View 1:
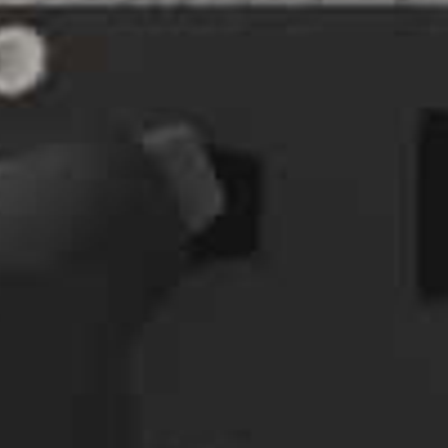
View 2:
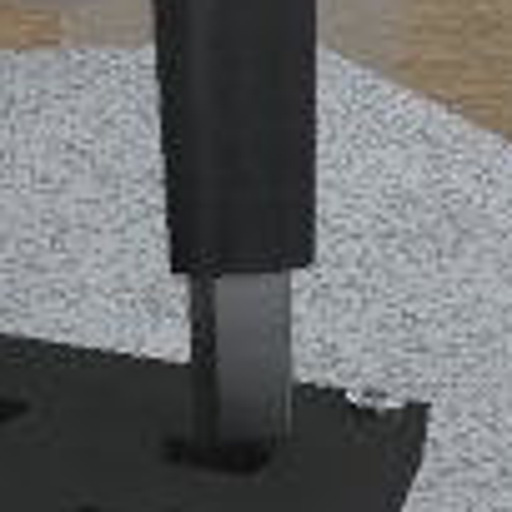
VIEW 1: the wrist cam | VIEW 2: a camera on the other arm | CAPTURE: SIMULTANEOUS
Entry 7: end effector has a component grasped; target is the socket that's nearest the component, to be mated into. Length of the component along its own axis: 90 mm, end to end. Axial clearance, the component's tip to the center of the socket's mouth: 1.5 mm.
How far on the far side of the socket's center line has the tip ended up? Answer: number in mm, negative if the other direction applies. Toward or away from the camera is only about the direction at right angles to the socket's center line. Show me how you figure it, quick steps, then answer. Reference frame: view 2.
Tip at [247, 433], socket at [212, 455]
Gap along the axis ≈ 1.5 mm
Pushed straight in, it lands at [246, 445]
Its miss has a component of 12.7 px away from the camera
Scale that way ≈ 3.62 px/mm
Offset = 12.7 / 3.62 = 3.5 mm
Answer: +3.5
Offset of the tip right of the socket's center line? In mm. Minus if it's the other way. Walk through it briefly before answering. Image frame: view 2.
Tip at [247, 433], socket at [212, 455]
Gap along the axis ≈ 1.5 mm
Pushed straight in, it lands at [246, 445]
Its miss has a component of 32.6 px right
Scale that way ≈ 9.53 px/mm
Offset = 32.6 / 9.53 = 3.4 mm
Answer: +3.4
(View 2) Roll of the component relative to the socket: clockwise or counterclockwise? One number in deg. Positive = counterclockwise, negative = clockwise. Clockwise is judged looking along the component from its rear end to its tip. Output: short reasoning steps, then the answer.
Across its tip, its midline runs from [201, 437] to [293, 428]
Matched to the socket, that would run from [202, 432] to [293, 434]
So it's rolled about 26° counterclockwise
Answer: +26
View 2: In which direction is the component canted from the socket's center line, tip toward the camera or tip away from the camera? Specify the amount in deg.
8 deg toward
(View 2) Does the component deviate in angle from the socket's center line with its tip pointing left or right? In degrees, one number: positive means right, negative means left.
+7
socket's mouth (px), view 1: [223, 207]
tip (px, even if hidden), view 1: [179, 178]
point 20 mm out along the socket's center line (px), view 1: [200, 213]
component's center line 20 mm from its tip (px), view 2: [241, 246]
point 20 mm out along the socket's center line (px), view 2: [230, 275]
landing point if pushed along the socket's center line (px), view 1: [181, 178]
